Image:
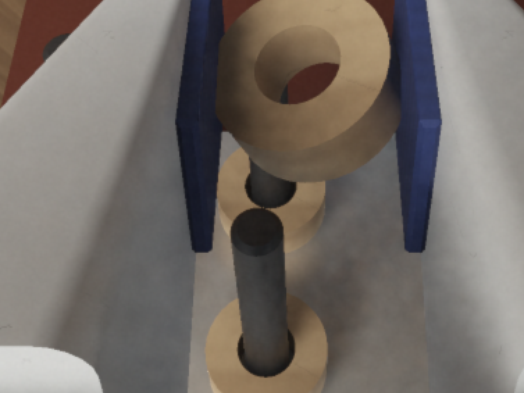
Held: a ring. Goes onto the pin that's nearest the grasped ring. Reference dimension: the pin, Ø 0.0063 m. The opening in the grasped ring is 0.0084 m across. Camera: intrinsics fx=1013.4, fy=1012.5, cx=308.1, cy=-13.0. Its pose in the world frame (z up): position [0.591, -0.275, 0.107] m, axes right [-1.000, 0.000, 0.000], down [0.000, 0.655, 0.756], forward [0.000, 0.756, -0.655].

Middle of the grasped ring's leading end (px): (320, 100)
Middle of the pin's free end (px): (256, 228)
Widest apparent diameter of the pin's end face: 40 px
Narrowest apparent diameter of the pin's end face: 36 px
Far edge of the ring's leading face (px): (313, 26)
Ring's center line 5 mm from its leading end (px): (304, 75)
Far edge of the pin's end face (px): (256, 210)
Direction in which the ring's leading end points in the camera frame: [0.30, 0.55, 0.78]
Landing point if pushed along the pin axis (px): (318, 225)
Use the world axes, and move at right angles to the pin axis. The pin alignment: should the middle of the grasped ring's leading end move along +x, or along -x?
+x
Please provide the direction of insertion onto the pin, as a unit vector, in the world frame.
[0.00, 1.00, 0.00]
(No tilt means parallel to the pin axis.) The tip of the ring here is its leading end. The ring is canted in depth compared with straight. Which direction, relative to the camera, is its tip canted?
Away from the camera
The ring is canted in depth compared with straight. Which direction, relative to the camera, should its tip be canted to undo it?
Toward the camera
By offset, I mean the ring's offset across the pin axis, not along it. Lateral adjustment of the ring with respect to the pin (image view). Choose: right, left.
Left
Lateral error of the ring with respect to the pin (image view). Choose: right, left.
Right
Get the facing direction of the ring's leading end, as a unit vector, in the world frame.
[-0.30, 0.95, -0.09]
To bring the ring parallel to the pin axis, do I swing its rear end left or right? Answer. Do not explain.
Right
